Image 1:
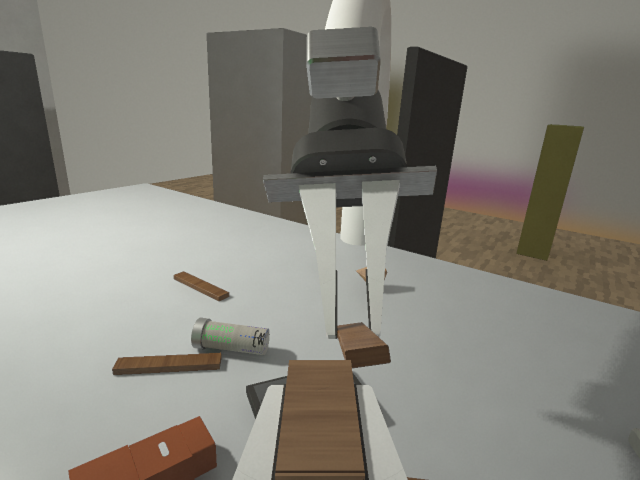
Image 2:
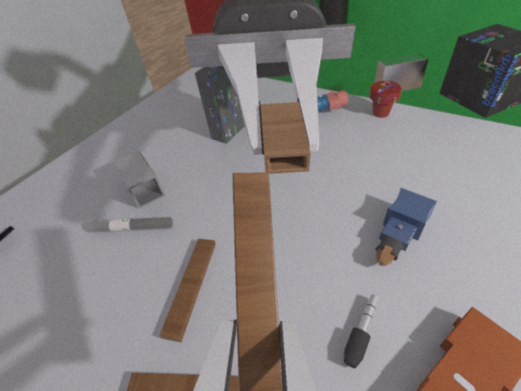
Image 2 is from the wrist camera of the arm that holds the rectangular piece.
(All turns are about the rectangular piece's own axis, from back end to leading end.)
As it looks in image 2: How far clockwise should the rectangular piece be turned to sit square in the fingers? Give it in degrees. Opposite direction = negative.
-6

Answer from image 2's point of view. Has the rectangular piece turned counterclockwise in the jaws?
no

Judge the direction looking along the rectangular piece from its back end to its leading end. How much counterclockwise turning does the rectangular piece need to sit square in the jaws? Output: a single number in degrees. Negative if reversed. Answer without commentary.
+6
